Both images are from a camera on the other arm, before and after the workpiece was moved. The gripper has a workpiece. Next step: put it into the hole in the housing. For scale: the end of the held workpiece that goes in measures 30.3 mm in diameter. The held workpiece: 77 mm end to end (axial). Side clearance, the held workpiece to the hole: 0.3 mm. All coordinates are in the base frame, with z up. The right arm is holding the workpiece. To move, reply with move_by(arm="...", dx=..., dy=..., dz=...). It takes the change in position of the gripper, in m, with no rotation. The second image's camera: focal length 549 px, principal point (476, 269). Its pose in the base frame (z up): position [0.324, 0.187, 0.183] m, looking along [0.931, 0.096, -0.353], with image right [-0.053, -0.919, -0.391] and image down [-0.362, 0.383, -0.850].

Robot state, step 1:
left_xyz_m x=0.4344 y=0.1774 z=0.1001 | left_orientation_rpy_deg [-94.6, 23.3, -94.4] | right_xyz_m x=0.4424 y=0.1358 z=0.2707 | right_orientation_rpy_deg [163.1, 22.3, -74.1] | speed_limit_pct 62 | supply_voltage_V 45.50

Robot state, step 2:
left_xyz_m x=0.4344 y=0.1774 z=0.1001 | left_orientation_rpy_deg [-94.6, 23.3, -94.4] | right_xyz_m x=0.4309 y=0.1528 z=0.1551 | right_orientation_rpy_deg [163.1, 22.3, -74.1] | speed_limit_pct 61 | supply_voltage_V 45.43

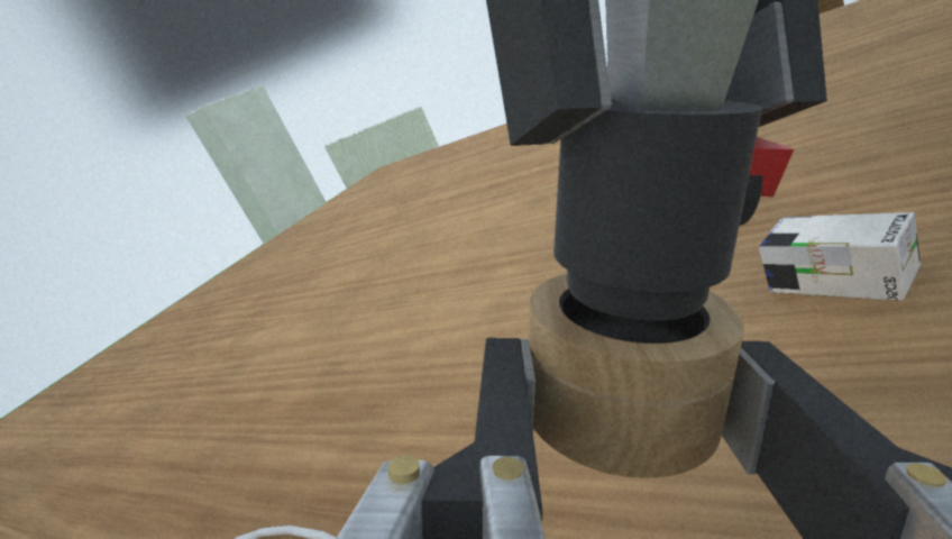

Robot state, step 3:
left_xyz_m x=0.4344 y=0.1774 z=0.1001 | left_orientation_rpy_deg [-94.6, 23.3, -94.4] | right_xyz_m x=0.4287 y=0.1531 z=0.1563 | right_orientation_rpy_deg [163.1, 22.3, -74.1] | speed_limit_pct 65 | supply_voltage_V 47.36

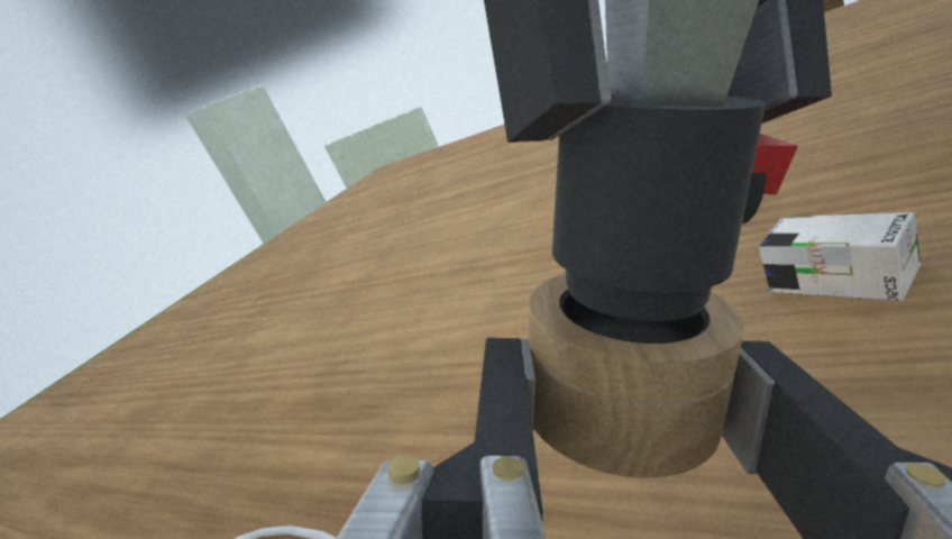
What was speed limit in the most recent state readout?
65%
